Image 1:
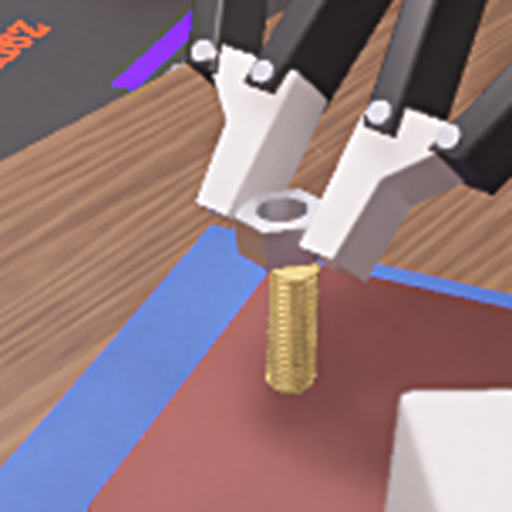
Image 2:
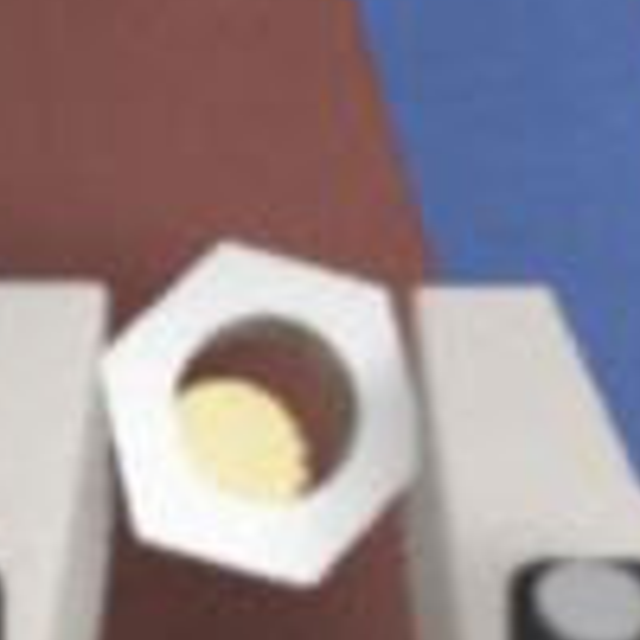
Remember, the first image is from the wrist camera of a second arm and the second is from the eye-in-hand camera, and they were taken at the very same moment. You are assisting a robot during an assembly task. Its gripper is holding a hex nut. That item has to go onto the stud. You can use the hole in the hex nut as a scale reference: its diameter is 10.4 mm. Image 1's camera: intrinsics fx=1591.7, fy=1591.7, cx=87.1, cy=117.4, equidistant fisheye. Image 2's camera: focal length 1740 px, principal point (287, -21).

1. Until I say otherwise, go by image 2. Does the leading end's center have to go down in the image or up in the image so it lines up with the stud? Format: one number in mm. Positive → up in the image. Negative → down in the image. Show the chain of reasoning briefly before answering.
Leading end at (249, 426), stud at (223, 460)
Gap along the axis ≈ 4.2 mm
Pushed straight on, it lands at (249, 434)
Its miss has a component of 25.5 px up in the image
Scale that way ≈ 16.99 px/mm
Offset = 25.5 / 16.99 = 1.5 mm
Final answer: -1.5

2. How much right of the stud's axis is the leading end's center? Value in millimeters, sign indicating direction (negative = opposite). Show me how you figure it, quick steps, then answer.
Leading end at (249, 426), stud at (223, 460)
Gap along the axis ≈ 4.2 mm
Pushed straight on, it lands at (249, 434)
Its miss has a component of 25.7 px right
Scale that way ≈ 16.5 px/mm
Offset = 25.7 / 16.5 = 1.6 mm
Final answer: 1.6

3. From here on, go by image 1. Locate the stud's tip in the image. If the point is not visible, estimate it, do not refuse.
(294, 266)

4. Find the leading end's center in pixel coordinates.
(284, 248)

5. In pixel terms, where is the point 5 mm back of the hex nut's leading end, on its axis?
(283, 226)

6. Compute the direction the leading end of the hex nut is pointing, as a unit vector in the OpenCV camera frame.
[0.12, 0.91, 0.39]

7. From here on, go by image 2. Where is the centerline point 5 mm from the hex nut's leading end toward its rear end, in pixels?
(258, 416)

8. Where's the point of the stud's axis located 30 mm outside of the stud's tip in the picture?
(211, 392)

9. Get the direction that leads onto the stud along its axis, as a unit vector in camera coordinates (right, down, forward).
[-0.02, 0.36, 0.93]

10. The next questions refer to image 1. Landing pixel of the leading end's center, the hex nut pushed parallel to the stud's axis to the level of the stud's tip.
(284, 266)
